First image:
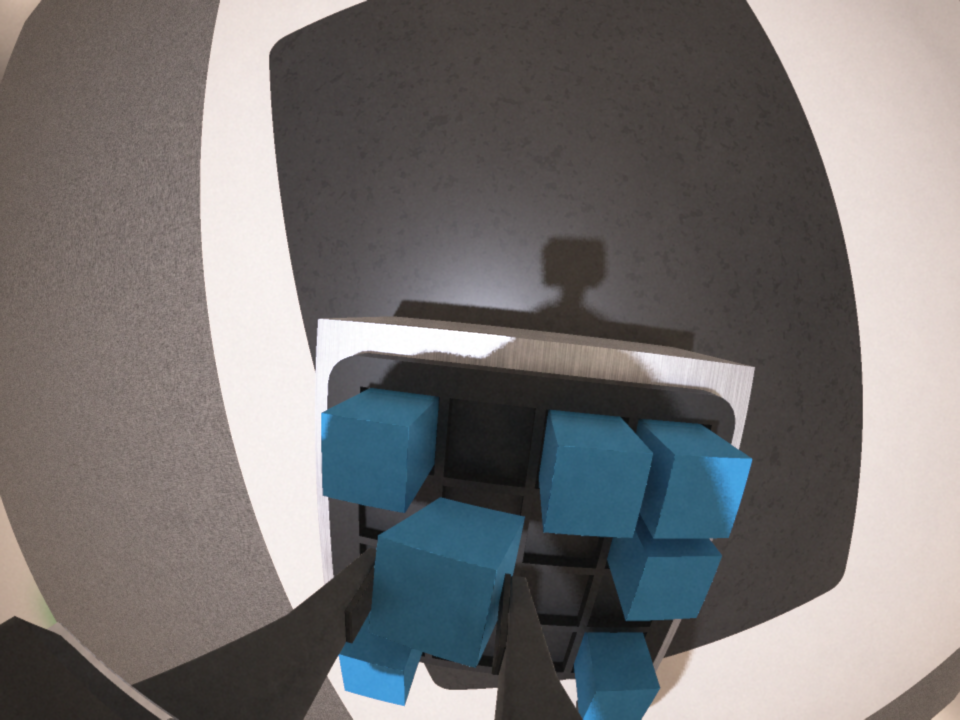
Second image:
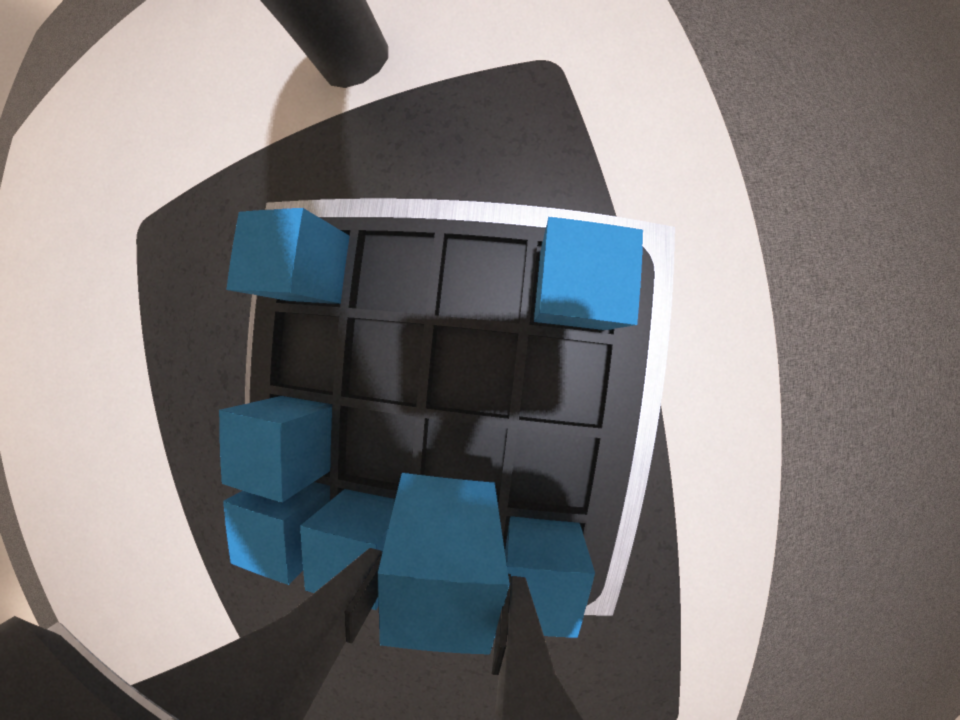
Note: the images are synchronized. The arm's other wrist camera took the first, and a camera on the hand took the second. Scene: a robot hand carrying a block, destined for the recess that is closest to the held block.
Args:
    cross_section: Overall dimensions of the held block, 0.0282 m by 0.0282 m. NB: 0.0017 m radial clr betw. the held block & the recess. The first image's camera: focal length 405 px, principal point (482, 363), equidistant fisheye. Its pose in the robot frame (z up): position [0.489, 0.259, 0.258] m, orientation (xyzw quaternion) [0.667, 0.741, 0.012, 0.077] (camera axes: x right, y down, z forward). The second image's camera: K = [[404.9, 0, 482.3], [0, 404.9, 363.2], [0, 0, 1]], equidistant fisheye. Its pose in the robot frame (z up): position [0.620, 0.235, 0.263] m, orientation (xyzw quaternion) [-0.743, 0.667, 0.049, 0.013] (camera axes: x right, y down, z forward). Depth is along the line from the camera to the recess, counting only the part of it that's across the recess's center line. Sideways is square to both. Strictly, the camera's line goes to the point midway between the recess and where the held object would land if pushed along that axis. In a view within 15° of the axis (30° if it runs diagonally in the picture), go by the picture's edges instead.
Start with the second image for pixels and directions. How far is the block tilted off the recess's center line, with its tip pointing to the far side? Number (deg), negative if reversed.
-8

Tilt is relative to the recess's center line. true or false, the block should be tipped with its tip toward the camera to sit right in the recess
false

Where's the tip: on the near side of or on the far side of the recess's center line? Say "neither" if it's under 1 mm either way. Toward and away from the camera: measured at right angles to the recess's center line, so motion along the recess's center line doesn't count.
Far side

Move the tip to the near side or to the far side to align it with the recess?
Near side

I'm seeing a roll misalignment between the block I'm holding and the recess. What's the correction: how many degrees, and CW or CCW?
2° CCW

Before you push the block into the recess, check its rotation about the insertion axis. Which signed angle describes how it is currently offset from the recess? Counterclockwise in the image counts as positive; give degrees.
-2°

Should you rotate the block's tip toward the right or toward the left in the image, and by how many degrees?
Toward the right, 12°

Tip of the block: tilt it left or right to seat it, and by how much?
Right by 12°
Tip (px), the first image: (474, 546)
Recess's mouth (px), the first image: (479, 525)
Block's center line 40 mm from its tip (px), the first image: (431, 599)
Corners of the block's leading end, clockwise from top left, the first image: (440, 497), (525, 516), (508, 593), (428, 572)
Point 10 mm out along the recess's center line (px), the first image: (476, 538)
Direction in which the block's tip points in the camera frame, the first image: [0.23, 0.10, 0.97]
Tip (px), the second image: (443, 514)
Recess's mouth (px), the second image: (461, 463)
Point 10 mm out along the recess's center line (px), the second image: (457, 471)
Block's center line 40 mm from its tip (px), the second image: (439, 609)
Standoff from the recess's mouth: 29.4 mm
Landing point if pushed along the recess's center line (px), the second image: (457, 484)
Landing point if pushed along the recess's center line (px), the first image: (483, 507)
